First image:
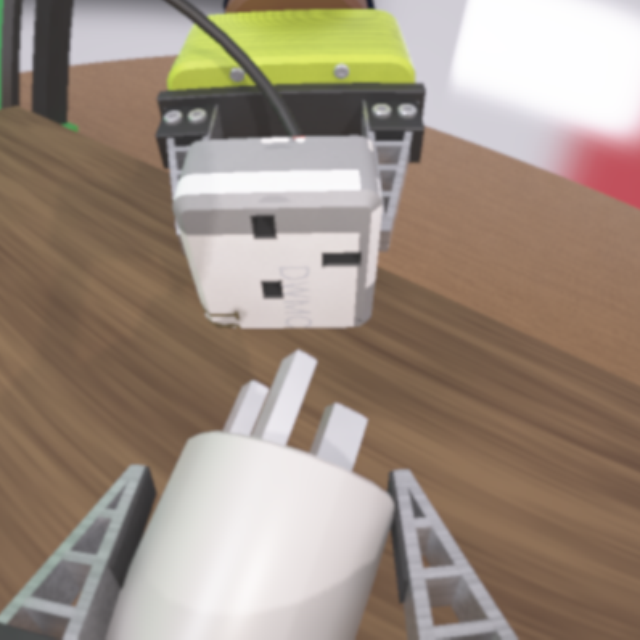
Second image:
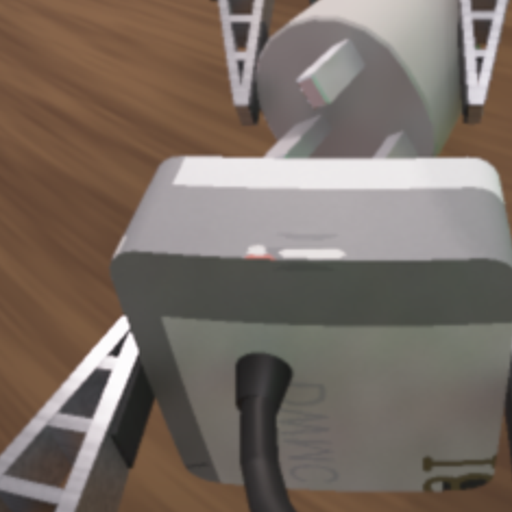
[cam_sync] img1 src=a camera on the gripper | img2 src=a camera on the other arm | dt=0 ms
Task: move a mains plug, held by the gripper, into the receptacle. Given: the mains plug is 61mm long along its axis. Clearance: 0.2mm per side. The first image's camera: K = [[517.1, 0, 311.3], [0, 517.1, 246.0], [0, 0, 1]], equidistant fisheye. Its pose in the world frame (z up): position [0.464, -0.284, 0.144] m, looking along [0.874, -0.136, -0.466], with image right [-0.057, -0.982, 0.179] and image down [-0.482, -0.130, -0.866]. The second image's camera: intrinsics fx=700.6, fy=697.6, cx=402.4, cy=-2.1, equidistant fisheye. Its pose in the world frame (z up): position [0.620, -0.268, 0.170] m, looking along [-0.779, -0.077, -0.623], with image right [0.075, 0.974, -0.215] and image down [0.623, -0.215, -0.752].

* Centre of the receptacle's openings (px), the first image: (309, 260)
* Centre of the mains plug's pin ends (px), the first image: (316, 395)
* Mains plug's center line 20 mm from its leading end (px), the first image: (282, 486)
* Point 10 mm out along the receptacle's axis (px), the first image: (308, 294)
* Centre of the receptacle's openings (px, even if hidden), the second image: (286, 257)
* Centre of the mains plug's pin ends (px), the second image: (304, 158)
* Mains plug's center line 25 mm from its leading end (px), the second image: (353, 101)
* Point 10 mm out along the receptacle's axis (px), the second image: (295, 216)
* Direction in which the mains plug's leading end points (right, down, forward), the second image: [-0.31, 0.30, -0.90]
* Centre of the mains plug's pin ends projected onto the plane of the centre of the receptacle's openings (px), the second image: (278, 275)
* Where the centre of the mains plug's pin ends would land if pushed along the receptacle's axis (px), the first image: (316, 270)
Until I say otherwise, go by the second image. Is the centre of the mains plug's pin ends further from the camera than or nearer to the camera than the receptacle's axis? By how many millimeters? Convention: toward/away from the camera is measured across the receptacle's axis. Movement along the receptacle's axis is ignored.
4.1 mm further
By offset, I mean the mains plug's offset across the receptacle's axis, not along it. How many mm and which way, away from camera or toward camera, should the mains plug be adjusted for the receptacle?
4.1 mm toward the camera.
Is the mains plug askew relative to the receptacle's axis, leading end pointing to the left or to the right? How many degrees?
18° left
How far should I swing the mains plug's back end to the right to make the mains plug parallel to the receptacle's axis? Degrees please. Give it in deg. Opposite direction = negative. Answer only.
-18
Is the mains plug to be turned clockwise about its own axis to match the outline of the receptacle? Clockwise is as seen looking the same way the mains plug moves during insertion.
No
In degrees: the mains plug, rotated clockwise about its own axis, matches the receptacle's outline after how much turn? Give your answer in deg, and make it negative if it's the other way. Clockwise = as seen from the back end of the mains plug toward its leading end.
-30
